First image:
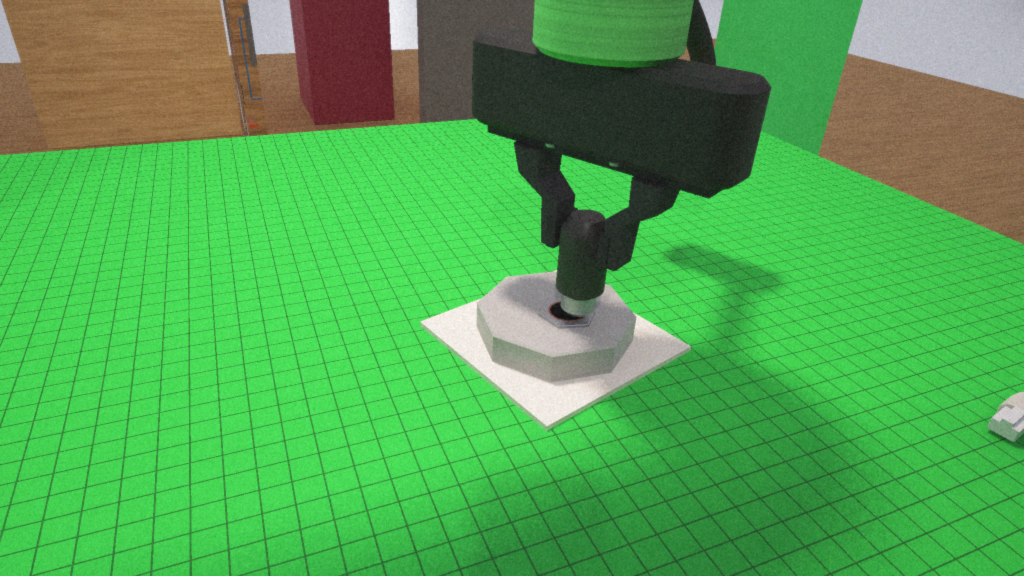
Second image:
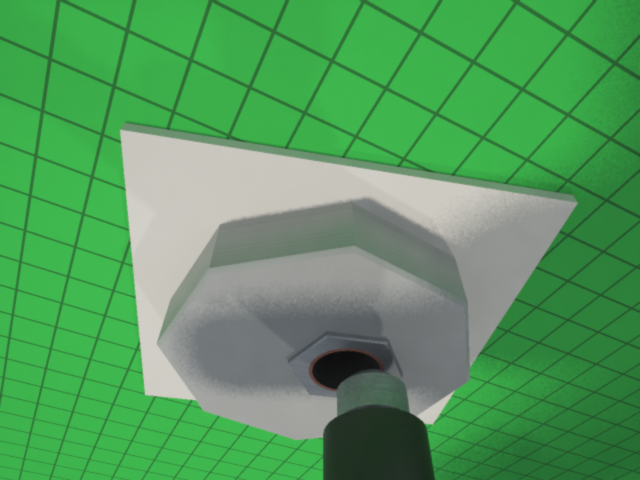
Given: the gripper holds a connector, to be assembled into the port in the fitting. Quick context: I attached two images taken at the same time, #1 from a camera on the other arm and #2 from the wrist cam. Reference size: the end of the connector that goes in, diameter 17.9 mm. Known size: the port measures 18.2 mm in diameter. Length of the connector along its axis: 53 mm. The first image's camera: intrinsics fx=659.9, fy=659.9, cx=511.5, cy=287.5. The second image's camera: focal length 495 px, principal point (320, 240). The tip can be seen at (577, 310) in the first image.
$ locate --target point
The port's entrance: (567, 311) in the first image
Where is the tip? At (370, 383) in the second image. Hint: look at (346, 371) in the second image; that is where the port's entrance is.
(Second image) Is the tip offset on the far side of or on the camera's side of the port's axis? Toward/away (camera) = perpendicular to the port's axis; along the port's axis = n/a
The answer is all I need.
far side

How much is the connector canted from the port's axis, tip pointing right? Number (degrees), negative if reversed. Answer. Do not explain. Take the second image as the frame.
0

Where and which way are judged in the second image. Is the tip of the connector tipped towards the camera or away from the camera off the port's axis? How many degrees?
0°

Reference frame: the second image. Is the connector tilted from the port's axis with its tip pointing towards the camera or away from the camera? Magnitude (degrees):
0°

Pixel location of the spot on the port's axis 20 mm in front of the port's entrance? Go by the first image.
(570, 278)

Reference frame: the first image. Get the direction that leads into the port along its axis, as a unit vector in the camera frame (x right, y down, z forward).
[-0.04, 0.86, 0.51]

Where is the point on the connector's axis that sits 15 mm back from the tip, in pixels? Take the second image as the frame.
(375, 438)

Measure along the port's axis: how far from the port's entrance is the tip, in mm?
3 mm

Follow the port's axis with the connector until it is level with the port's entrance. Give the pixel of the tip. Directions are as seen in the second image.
(369, 372)

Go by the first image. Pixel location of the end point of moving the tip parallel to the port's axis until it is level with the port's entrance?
(576, 315)

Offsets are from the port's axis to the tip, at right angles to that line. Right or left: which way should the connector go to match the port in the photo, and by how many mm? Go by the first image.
Left, 5 mm

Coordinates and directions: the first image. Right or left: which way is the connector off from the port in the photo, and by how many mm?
Right, 5 mm
